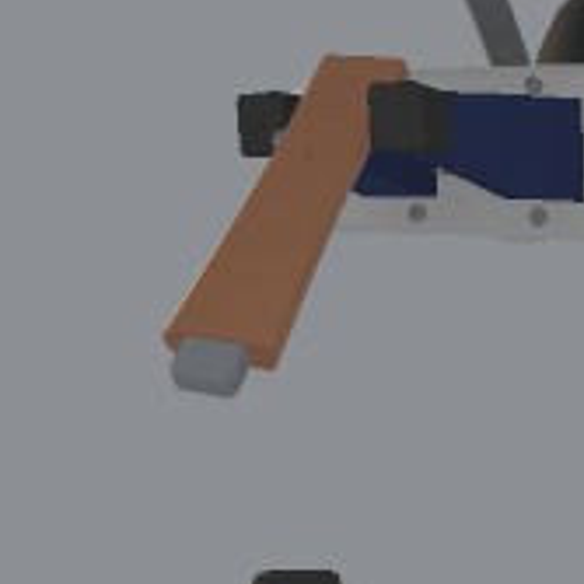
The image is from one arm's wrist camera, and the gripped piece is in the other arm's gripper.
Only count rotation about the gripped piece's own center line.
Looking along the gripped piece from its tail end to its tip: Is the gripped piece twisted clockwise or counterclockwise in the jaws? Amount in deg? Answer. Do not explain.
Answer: Counterclockwise, 8.6°
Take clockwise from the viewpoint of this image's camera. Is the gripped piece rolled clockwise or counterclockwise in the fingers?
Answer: Clockwise
